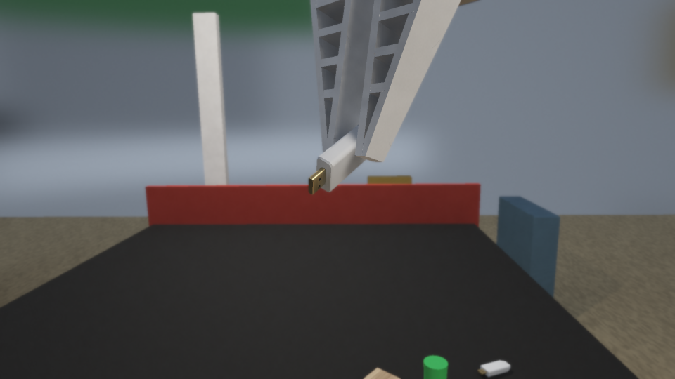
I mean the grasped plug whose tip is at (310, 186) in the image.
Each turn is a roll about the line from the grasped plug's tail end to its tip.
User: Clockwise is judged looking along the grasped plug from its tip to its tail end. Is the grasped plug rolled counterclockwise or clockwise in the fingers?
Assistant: clockwise
